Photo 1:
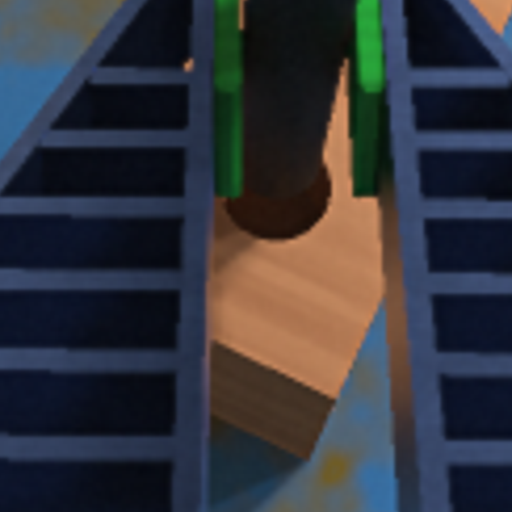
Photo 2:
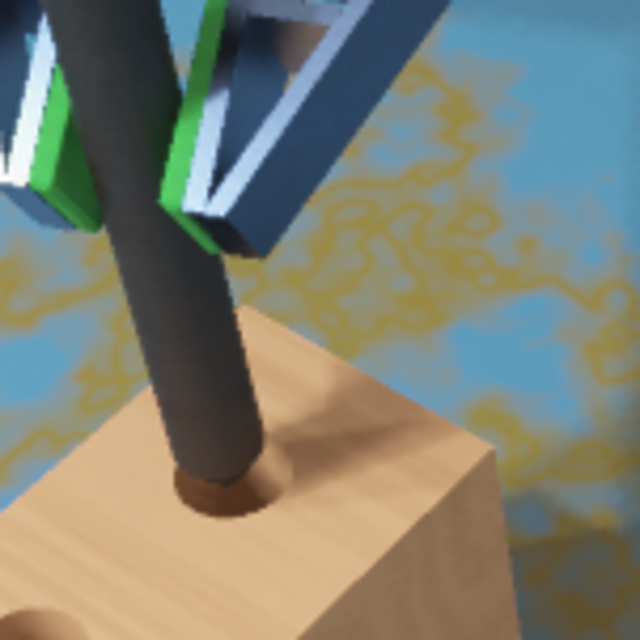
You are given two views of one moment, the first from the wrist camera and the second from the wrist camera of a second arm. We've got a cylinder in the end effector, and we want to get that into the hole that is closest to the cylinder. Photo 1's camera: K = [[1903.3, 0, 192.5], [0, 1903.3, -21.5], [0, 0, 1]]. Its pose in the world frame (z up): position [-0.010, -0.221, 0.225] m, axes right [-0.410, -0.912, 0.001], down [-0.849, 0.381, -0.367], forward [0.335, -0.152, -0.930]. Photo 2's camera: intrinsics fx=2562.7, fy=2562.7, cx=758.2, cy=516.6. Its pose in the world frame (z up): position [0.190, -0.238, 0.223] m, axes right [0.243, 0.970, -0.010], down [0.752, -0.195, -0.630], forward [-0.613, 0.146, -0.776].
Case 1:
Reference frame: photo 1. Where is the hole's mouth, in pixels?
x=275, y=186
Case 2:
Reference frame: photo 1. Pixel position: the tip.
x=274, y=170
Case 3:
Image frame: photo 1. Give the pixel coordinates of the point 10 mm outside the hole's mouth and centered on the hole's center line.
x=280, y=158
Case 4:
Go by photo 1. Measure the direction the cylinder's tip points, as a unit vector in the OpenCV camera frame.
[0.00, 0.37, 0.93]
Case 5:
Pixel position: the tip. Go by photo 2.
x=228, y=479
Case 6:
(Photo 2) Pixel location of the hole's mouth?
x=233, y=472
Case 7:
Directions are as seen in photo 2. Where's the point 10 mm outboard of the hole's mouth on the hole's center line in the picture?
x=214, y=399
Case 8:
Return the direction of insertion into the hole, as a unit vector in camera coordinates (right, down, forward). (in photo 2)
[0.01, 0.63, 0.78]
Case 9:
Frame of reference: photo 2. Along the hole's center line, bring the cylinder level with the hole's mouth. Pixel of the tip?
x=229, y=484
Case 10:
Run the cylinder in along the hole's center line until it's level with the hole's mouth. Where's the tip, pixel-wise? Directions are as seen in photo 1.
x=274, y=172
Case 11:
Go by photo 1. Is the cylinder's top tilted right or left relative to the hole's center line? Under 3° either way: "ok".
ok
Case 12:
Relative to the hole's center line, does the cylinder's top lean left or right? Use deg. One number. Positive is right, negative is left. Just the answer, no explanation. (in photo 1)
0
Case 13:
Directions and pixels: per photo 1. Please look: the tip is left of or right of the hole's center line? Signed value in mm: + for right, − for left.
0
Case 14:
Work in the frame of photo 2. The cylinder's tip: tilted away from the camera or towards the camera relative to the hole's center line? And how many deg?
0°
